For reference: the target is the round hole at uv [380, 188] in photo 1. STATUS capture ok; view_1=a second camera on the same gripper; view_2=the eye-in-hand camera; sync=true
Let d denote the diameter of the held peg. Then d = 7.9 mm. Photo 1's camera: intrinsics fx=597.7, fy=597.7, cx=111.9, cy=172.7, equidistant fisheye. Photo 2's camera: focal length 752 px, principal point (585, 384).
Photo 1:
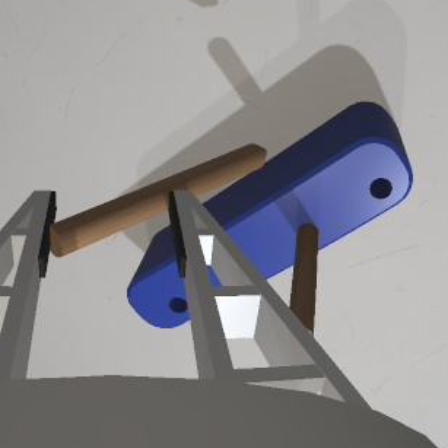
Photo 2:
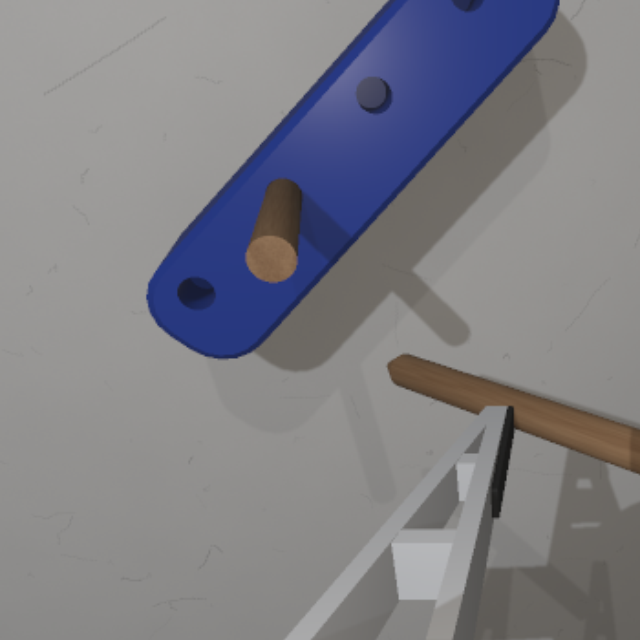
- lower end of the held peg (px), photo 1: (264, 151)
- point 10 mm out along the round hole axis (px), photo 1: (383, 202)
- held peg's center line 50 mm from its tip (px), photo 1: (140, 205)
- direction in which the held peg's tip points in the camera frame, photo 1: [0.79, -0.29, 0.54]
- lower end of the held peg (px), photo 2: (390, 365)
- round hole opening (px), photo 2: (196, 293)
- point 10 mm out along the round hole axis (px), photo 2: (190, 306)
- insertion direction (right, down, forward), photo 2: [-0.31, -0.40, 0.86]
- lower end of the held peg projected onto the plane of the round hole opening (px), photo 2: (384, 337)
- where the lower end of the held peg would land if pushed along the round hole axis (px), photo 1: (269, 129)

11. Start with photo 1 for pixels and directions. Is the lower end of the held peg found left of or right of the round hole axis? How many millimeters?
left, 38.2 mm

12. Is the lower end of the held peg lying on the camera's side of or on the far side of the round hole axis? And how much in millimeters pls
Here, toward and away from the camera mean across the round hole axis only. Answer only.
camera's side, 23.0 mm

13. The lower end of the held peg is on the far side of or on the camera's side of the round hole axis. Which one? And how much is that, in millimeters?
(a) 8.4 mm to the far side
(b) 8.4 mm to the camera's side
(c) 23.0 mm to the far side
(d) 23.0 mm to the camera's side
d

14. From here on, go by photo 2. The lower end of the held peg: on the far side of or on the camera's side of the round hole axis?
far side

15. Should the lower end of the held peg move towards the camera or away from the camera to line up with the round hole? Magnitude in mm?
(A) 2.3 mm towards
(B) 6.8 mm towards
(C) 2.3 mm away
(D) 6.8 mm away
B
